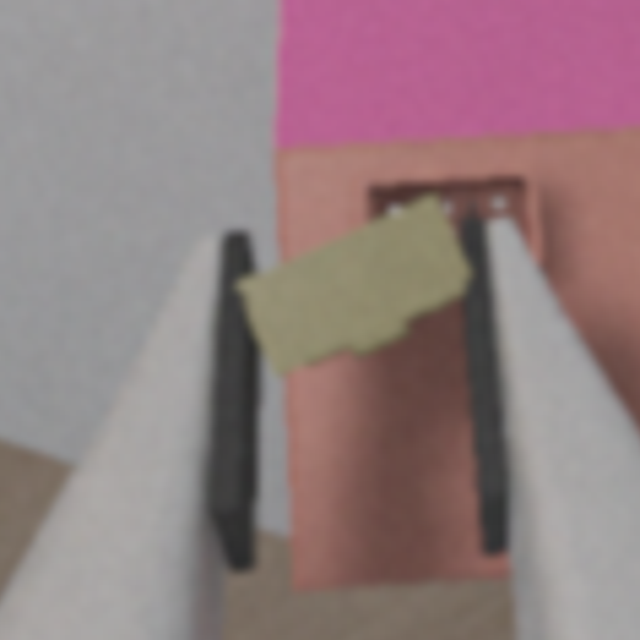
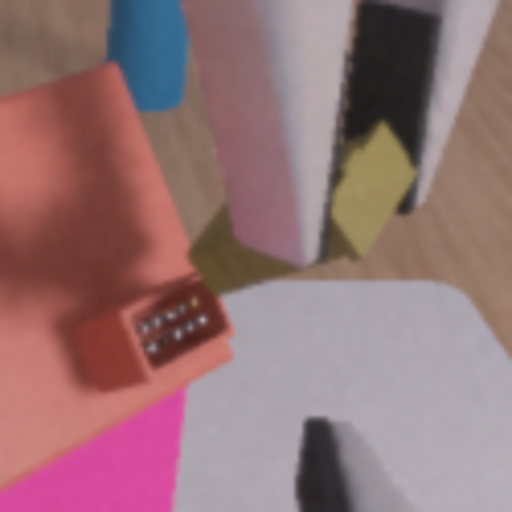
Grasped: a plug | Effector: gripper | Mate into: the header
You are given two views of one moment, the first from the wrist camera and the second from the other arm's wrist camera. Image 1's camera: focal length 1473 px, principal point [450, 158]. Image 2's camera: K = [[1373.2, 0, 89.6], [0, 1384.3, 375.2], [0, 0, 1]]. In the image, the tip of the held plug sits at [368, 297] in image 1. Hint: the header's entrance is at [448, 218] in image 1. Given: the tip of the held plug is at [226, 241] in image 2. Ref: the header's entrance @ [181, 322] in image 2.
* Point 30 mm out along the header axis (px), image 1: [452, 188]
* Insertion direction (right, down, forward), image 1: [-0.01, 0.14, 0.99]
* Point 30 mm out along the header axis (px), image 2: [332, 277]
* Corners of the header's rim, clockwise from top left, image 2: [128, 315], [208, 275], [230, 329], [152, 373]
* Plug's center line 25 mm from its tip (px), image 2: [353, 195]
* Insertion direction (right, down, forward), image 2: [-0.62, 0.17, 0.76]
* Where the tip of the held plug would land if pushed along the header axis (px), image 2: [199, 250]
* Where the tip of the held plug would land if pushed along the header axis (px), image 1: [370, 300]
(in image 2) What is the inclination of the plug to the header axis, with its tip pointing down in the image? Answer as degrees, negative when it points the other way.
0
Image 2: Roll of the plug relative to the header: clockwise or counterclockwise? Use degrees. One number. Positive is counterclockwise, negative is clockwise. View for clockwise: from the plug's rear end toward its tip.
+21
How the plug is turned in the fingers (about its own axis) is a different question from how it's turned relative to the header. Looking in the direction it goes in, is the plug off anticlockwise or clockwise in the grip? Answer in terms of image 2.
anticlockwise
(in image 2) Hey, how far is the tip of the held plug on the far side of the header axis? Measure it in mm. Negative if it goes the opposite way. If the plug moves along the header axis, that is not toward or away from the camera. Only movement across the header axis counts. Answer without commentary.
+8.4
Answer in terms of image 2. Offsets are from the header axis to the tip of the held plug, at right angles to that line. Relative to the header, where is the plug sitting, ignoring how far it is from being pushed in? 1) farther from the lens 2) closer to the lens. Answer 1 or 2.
1
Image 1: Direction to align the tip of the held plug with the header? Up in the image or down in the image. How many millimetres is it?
Up, 9.1 mm
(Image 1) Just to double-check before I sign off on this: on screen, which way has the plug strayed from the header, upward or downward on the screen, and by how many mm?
Downward, 9.1 mm
